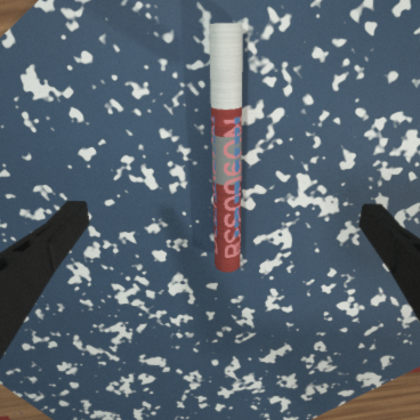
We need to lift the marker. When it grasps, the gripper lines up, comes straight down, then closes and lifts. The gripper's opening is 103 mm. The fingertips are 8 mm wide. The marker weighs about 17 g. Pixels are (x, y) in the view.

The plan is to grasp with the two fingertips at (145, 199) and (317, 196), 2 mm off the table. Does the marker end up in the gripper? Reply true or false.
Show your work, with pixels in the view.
Way in: clear.
The fingers overlap it by 14 mm from their tips.
Width at the pads: 15 mm
Once gripped, the pads press on it head-on.
Weight: about 17 g
Center of mass: (226, 158), 28 mm horizontally from the middle of where it's gripped
The pads can hold that.
Answer: true
